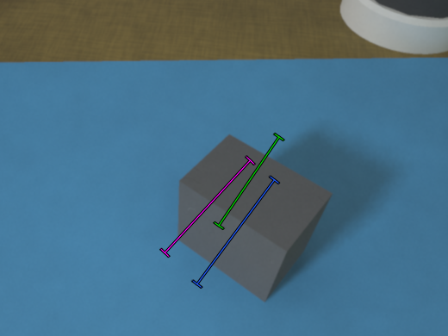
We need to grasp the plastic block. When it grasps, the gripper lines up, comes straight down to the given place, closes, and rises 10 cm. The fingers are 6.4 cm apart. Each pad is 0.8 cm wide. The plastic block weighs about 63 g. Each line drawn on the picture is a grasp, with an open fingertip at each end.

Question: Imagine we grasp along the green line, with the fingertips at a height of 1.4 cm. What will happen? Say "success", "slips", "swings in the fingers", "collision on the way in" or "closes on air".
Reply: collision on the way in
